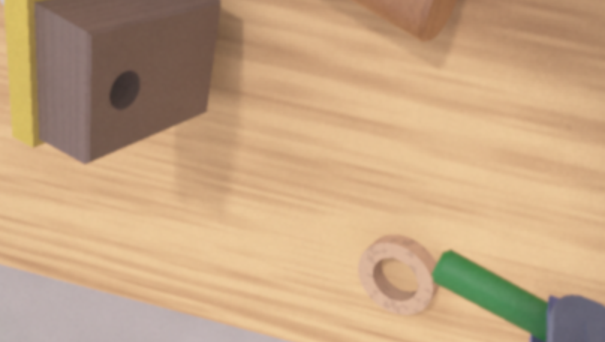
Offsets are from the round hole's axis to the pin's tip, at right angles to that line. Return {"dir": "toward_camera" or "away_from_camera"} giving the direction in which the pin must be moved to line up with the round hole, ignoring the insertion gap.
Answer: {"dir": "away_from_camera"}

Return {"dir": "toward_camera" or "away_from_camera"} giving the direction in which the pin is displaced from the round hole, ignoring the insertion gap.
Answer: {"dir": "toward_camera"}

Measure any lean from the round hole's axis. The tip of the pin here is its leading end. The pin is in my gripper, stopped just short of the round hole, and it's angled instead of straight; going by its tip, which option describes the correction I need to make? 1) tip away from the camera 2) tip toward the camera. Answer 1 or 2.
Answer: 1

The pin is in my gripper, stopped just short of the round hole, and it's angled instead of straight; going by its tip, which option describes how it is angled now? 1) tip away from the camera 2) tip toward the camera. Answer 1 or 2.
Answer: 2

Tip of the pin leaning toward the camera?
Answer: Yes
